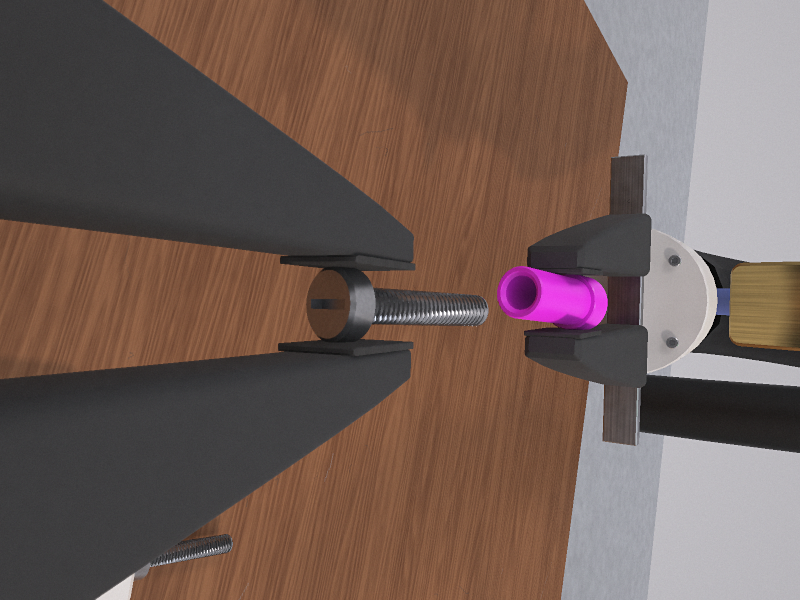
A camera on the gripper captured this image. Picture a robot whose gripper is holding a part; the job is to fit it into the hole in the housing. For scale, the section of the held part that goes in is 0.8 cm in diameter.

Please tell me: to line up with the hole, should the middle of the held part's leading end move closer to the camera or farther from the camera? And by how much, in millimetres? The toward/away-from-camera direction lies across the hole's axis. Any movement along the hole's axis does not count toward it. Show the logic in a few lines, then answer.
Leading end at (476, 310), hole at (518, 292)
Gap along the axis ≈ 20.9 mm
Pushed straight in, it lands at (518, 316)
Its miss has a component of 3.6 px closer to the camera
Scale that way ≈ 3.2 px/mm
Offset = 3.6 / 3.2 = 1.1 mm
=> 1.1 mm farther
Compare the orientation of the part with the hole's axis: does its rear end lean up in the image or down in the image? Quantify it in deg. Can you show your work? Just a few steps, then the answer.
Leading end at (476, 310)
30 mm back along its center line: (392, 306)
If it were straight, that would be at (399, 300)
The difference has a component of 7.4 px down in the image
At about 4.62 px/mm, that's 7.4 / 4.62 = 1.6 mm
Its rear end leans asin(1.6 / 30) = 3° that way, so its leading end points up in the image
=> 3° down
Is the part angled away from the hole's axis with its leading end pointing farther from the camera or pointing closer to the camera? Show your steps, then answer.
If it were straight, the part would be seen about 34° from end-on
It's seen about 37° from end-on
Its rear end leans 37 - 34 = 3° farther from the camera, so its leading end points closer to the camera
=> Closer
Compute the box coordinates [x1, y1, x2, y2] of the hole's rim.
[503, 275, 534, 309]
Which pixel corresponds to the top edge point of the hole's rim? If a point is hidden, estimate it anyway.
(521, 275)
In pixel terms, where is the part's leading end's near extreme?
(488, 312)
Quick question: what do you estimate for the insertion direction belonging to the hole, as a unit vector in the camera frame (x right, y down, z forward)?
[0.65, 0.08, 0.76]
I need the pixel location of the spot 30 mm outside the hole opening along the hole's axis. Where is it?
(455, 280)
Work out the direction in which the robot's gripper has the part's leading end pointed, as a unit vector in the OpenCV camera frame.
[0.70, 0.04, 0.71]
